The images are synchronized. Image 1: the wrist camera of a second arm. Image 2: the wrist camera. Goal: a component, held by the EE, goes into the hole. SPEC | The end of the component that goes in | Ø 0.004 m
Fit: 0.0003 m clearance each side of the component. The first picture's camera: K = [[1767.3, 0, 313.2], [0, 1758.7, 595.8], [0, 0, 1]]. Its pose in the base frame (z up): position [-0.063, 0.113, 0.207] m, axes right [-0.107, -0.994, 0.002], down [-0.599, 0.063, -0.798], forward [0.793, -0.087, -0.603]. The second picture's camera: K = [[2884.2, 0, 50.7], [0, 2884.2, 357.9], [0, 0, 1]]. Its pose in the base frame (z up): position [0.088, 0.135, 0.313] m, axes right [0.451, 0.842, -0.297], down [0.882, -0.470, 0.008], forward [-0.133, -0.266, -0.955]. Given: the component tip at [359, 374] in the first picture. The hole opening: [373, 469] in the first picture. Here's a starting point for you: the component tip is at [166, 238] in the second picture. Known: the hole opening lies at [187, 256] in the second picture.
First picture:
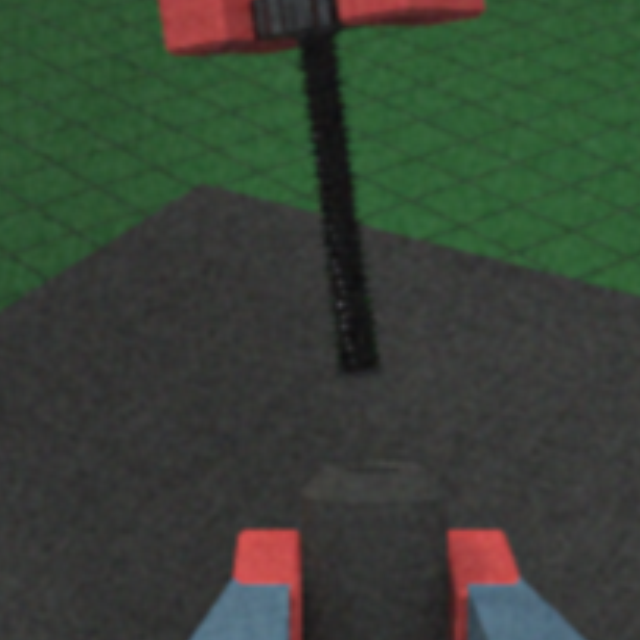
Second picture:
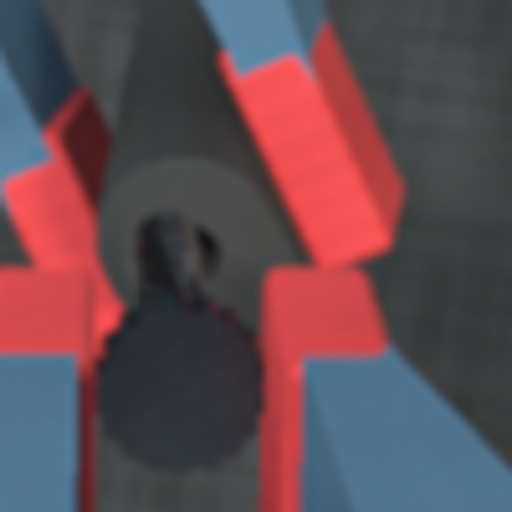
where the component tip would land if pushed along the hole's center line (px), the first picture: [360, 475]
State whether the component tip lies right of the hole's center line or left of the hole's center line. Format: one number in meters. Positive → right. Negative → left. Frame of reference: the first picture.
-0.0011
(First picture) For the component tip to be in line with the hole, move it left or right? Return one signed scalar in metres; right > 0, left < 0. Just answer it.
0.0011
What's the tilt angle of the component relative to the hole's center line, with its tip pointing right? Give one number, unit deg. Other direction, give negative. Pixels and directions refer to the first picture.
7
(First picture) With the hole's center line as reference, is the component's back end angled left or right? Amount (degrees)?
7° left
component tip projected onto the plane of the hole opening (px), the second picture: [173, 189]
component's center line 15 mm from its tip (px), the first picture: [335, 186]
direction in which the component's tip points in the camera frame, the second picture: [0.01, -0.32, 0.95]
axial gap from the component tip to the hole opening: 0.0082 m
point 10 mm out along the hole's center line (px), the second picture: [179, 318]
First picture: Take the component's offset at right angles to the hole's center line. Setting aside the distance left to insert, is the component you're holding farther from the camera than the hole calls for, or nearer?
Nearer
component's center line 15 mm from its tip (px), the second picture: [173, 309]
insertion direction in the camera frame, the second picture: [0.09, -0.43, 0.90]
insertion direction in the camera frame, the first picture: [0.01, 0.99, 0.17]
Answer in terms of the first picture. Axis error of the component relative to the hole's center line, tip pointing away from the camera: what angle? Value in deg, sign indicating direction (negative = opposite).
4
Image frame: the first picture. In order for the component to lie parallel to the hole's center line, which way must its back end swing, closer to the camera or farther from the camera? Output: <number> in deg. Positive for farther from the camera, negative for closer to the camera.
4
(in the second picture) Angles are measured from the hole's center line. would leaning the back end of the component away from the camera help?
yes
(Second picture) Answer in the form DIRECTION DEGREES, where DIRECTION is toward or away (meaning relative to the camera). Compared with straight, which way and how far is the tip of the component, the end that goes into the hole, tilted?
away 7
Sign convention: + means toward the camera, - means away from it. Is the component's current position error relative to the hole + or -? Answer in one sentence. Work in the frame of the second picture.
The error is +.
